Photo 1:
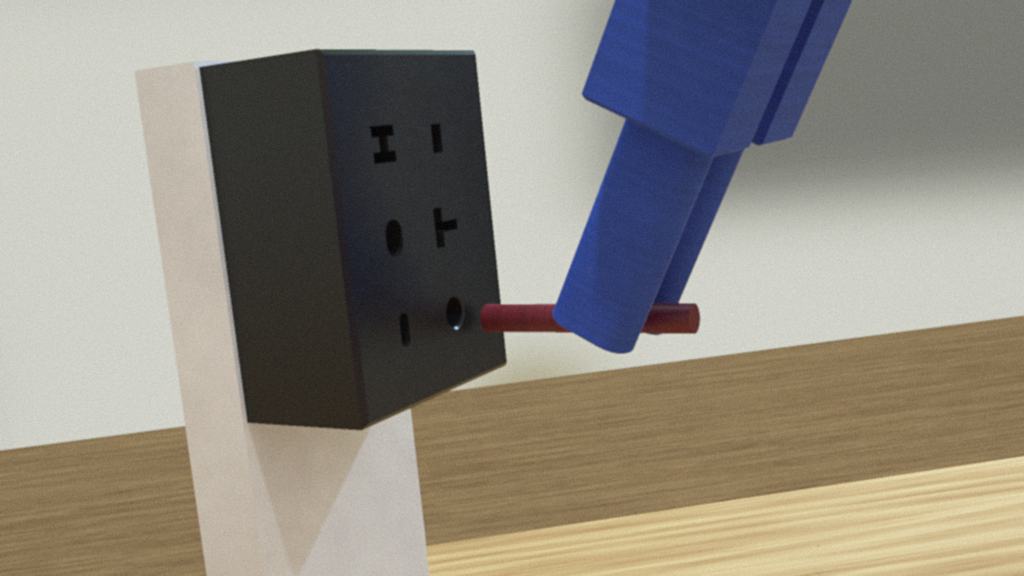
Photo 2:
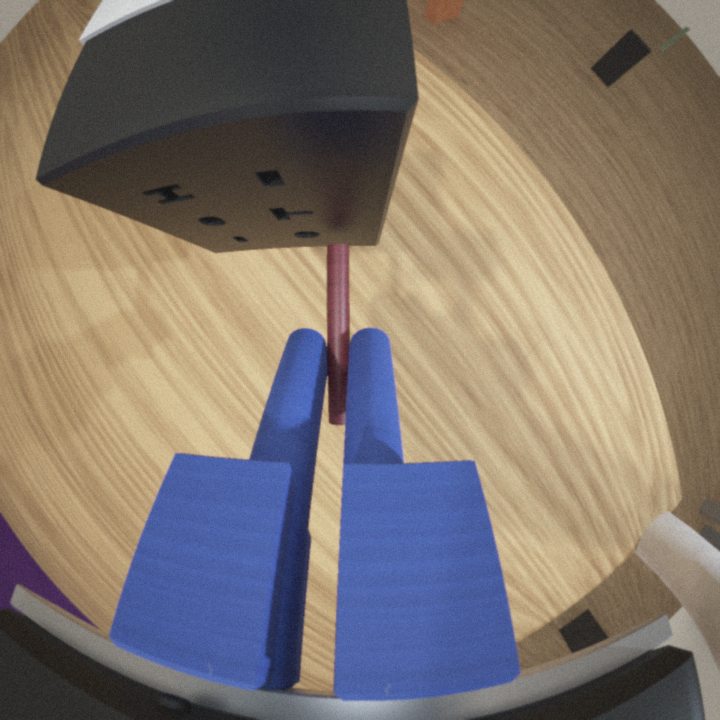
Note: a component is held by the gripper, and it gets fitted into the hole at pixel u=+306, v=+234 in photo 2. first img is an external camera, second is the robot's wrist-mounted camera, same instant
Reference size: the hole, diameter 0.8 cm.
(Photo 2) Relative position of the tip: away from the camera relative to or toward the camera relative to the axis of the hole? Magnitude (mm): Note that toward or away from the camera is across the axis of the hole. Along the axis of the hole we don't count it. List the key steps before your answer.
Photo 2: tip at (338, 246), hole at (306, 234)
Photo 1: tip at (487, 318), hole at (455, 312)
Let g be the gap along the axis, d the offset away from photo 2's camera, and s the offset to the right in photo 2
s ≈ 10.3 mm
In photo 2 it looks 3.8 mm out along the axis: 0.97 g + 0.25 d - 0.01 s = 3.8
In photo 1 it looks 1.5 mm across the axis (down is positive): 1.0 d - 0.08 s = 1.5
Solving: g = 3.4 mm, d = 2.3 mm
Answer: Away, 2.3 mm

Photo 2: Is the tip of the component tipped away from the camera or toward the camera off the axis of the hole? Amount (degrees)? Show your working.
If it were straight, the component would be seen about 78° from end-on
It's seen about 78° from end-on
Its rear end leans 78 - 78 = 0°
Answer: 0 deg

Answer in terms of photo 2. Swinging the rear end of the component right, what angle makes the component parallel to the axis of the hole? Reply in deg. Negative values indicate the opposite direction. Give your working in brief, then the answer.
Tip at (338, 246)
50 mm back along its center line: (339, 395)
If it were straight, that would be at (339, 395)
The difference has a component of 0.0 px right
At about 2.95 px/mm, that's 0.0 / 2.95 = 0.0 mm
Its rear end leans asin(0.0 / 50) = 0° that way
Answer: 0

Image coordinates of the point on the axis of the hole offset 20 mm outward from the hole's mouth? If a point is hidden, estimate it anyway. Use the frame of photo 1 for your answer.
(520, 312)

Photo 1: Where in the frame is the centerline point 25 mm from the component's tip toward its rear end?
(569, 318)

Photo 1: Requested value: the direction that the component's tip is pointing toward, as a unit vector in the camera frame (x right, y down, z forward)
[-0.86, 0.01, 0.51]

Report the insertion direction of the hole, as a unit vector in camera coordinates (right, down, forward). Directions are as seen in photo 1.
[-0.86, 0.01, 0.51]

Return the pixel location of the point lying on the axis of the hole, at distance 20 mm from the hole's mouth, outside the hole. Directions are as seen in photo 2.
(306, 295)

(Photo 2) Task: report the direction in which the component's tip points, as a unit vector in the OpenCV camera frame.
[0.00, -0.99, -0.13]

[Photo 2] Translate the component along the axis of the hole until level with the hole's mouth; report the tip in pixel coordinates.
(338, 236)

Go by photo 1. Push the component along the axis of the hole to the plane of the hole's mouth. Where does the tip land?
(477, 318)
